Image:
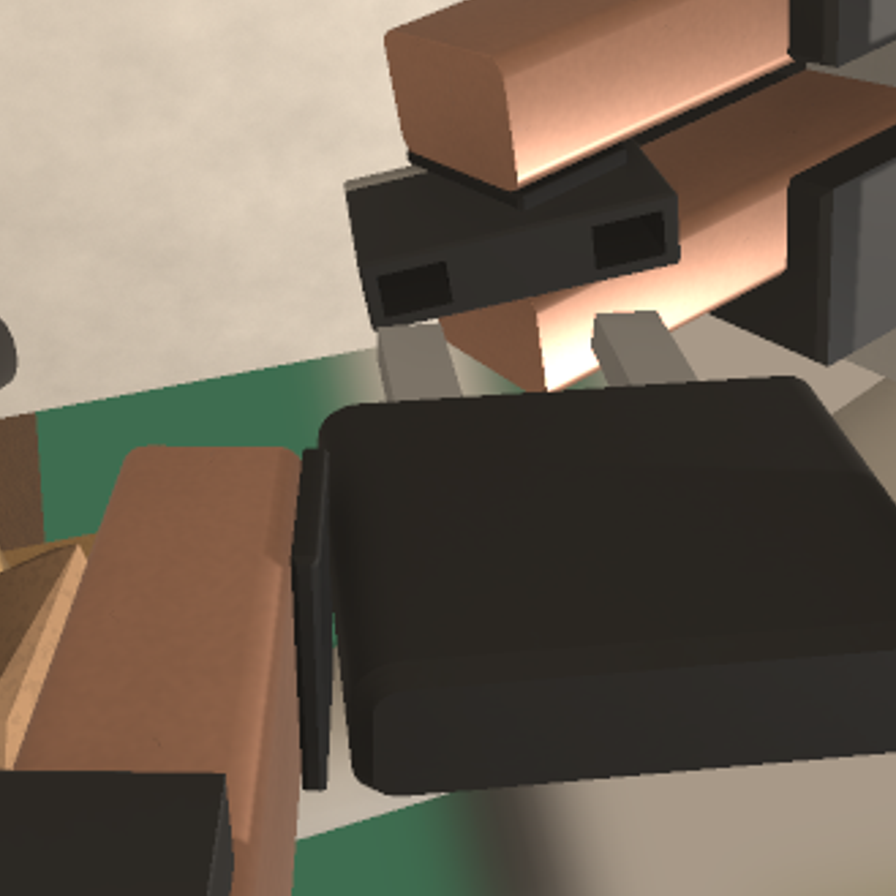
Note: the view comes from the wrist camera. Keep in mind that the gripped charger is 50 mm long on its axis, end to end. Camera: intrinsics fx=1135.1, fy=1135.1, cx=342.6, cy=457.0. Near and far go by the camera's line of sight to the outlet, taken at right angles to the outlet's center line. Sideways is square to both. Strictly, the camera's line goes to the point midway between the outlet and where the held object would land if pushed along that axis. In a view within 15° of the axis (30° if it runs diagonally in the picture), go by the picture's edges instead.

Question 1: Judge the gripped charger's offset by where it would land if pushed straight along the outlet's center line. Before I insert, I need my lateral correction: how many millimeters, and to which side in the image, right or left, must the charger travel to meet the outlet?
3.1 mm, right
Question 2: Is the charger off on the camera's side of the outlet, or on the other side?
the other side
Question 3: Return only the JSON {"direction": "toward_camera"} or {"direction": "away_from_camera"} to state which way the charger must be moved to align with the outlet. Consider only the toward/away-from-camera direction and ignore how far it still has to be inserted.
{"direction": "toward_camera"}
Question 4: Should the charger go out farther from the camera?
No
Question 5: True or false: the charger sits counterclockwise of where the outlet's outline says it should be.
False.
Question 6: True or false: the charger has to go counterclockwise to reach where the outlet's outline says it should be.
True.
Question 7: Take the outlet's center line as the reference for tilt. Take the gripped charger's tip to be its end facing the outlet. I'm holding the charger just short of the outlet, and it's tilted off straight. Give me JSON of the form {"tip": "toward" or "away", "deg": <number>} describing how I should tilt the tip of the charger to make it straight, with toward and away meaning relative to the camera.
{"tip": "away", "deg": 4}
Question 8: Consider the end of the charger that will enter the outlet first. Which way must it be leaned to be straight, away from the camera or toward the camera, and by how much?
Away from the camera, 4°
